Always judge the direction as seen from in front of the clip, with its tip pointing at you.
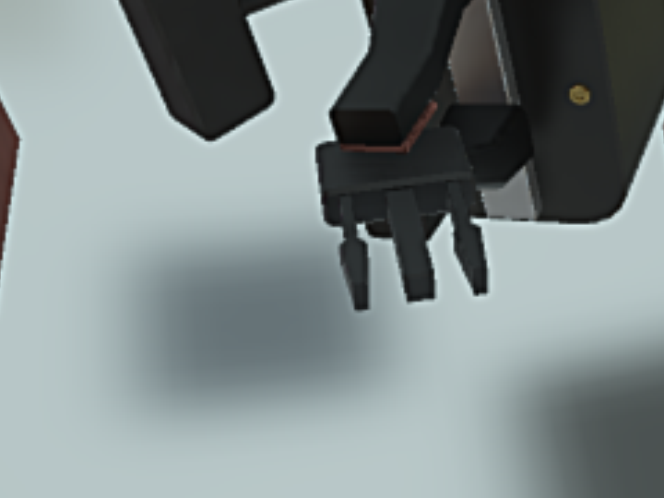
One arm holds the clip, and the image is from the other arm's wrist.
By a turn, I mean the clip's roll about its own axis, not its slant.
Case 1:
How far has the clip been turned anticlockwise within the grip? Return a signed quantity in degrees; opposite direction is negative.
-10
